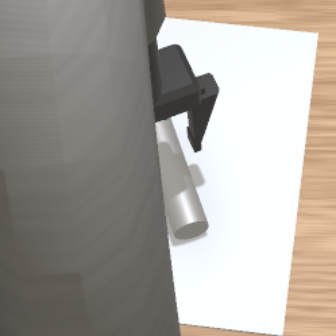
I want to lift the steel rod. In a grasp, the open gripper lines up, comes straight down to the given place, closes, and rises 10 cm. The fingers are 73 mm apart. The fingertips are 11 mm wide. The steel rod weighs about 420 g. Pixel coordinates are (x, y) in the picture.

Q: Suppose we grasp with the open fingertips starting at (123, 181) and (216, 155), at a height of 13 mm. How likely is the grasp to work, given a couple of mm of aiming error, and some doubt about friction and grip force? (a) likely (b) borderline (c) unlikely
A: a
